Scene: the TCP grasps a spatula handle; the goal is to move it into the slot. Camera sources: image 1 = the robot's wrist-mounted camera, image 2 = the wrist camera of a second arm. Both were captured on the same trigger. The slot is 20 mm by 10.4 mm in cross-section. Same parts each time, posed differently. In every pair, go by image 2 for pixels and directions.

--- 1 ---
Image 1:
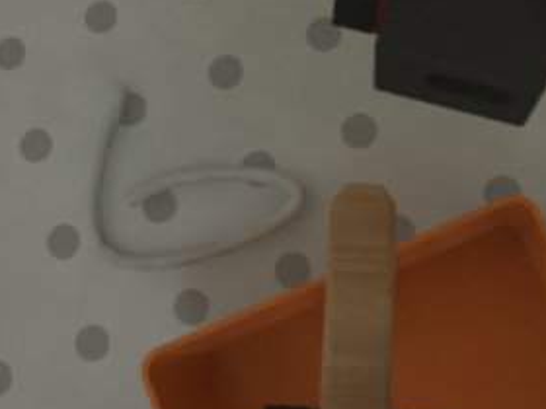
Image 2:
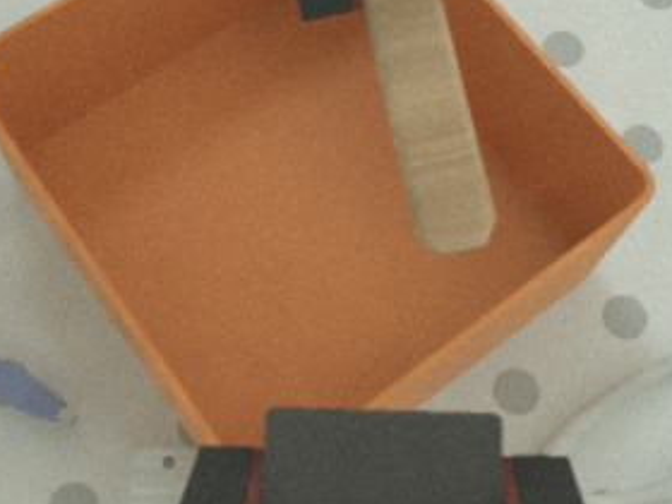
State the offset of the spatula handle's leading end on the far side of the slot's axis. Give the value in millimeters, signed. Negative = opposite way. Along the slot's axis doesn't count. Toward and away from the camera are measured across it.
-2.2

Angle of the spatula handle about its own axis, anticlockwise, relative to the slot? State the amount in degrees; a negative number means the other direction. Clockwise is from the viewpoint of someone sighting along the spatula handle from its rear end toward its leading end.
-4

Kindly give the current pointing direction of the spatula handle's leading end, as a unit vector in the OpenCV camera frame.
[0.20, 0.95, -0.26]

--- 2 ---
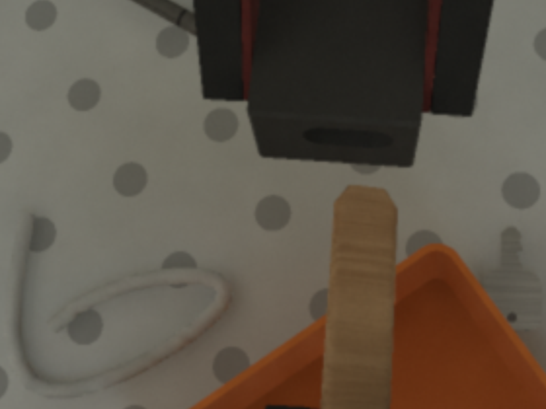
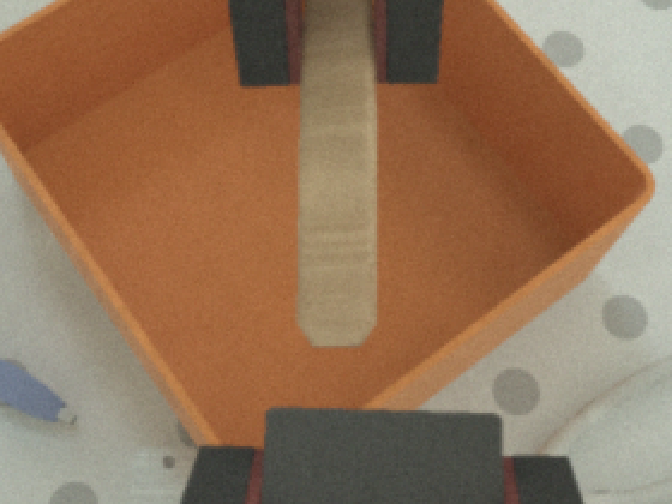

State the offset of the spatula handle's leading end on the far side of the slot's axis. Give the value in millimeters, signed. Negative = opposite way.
0.4

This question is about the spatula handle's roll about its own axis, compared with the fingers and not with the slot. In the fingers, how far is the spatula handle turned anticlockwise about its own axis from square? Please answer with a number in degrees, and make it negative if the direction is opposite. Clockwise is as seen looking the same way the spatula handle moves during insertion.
-13

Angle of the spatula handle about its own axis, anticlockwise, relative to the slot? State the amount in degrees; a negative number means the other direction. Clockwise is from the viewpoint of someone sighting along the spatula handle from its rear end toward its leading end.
-13

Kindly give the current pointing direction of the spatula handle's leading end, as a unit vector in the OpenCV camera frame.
[-0.01, 0.96, -0.29]

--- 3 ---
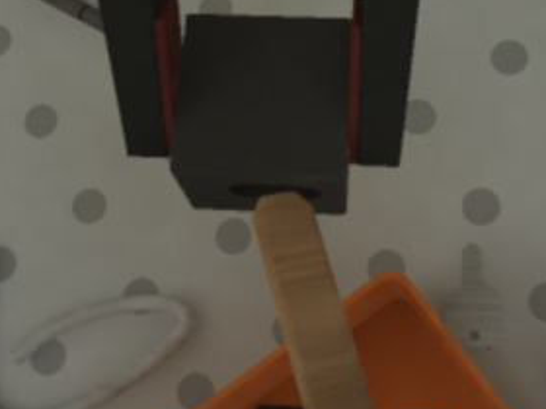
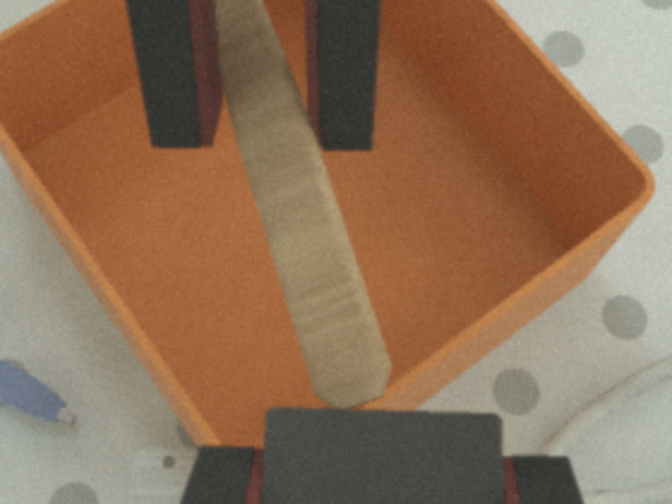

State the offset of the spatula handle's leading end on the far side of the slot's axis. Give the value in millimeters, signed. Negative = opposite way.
-2.1

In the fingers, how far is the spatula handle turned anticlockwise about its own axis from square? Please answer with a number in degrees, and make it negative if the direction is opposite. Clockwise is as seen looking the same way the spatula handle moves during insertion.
-20

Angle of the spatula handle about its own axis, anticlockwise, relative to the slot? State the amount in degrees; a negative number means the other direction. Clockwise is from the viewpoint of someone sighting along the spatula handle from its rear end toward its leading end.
-20

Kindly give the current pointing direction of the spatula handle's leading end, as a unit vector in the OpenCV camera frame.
[0.30, 0.90, -0.31]

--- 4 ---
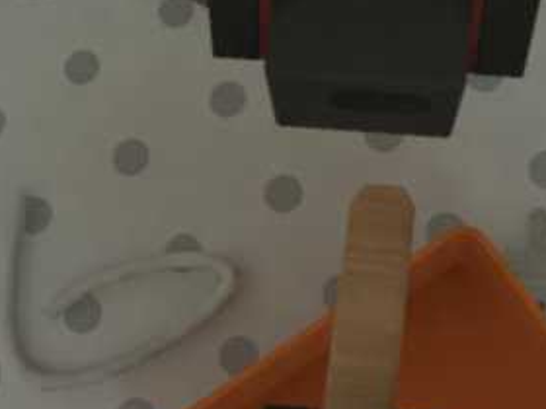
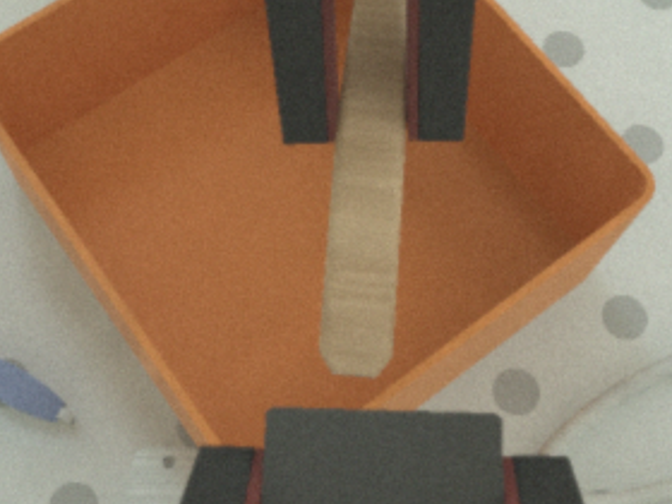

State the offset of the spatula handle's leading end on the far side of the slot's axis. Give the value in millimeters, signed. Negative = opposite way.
23.6

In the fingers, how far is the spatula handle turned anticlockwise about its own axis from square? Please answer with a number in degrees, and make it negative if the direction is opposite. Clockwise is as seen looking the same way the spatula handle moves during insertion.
7

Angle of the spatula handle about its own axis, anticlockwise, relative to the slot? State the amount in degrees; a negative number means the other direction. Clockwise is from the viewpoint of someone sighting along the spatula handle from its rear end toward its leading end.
7

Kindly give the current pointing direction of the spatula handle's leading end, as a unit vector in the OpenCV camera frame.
[-0.08, 0.94, -0.33]

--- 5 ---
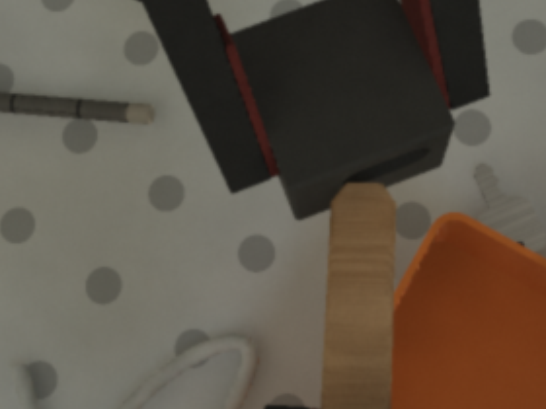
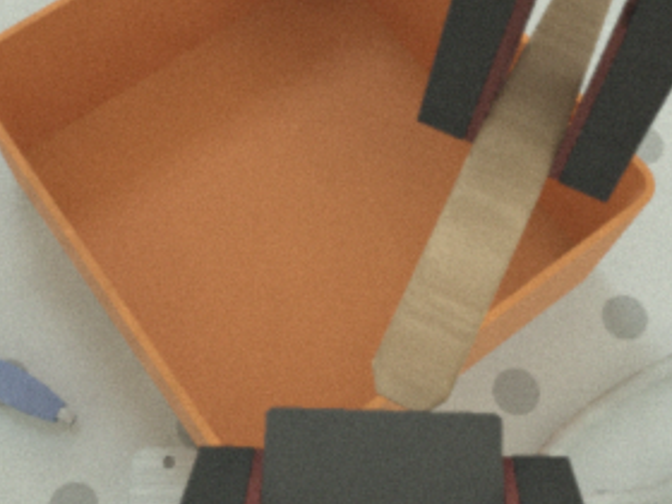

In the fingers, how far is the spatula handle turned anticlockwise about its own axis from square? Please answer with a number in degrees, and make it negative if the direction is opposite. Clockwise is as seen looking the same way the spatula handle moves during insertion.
8

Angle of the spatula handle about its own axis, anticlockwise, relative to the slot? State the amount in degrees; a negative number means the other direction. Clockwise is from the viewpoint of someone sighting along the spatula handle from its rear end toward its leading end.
7

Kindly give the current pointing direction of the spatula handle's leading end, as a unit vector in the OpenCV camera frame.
[-0.44, 0.86, -0.25]
